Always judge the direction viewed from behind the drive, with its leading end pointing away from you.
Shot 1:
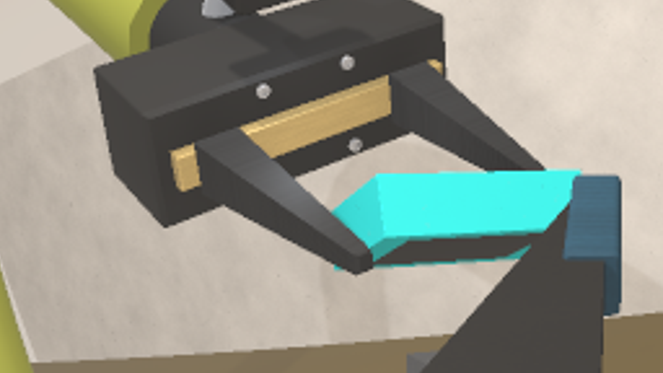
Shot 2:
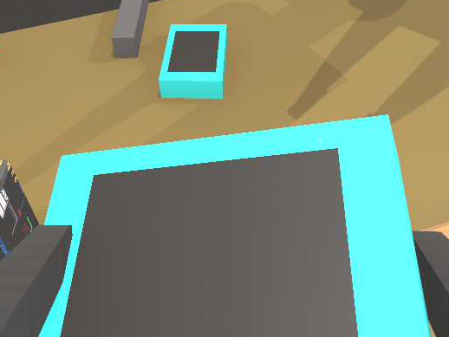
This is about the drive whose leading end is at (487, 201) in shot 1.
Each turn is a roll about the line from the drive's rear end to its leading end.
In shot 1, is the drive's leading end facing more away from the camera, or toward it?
Toward
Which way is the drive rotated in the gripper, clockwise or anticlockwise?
Anticlockwise
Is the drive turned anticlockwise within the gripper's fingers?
Yes
